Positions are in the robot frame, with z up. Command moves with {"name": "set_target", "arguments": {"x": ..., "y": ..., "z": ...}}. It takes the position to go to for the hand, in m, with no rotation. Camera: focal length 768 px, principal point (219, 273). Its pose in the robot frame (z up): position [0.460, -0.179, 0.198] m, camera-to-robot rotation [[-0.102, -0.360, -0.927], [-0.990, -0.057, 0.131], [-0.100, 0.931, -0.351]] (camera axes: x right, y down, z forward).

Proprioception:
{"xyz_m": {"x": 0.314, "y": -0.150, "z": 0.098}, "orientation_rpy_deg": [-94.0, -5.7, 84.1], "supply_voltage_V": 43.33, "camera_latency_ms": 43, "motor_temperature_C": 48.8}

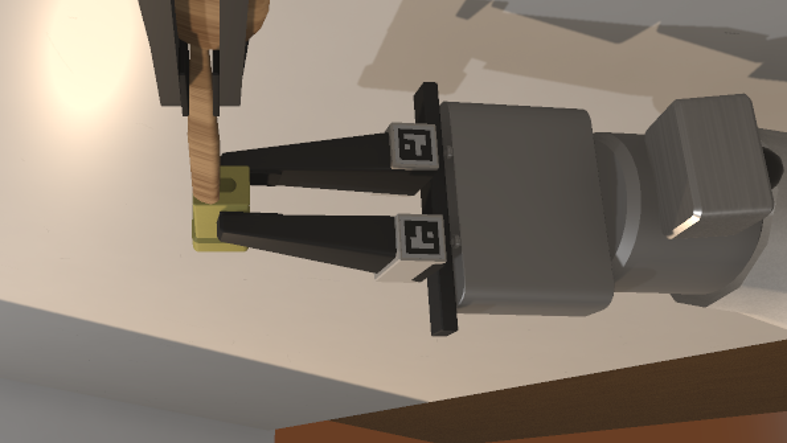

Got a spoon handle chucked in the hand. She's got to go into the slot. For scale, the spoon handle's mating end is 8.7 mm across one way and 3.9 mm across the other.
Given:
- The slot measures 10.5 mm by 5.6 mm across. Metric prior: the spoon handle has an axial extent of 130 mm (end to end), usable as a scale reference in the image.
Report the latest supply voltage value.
43.33 V
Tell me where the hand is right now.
{"x": 0.314, "y": -0.150, "z": 0.098}
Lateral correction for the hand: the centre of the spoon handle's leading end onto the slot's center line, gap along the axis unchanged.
{"name": "set_target", "arguments": {"x": 0.315, "y": -0.154, "z": 0.085}}
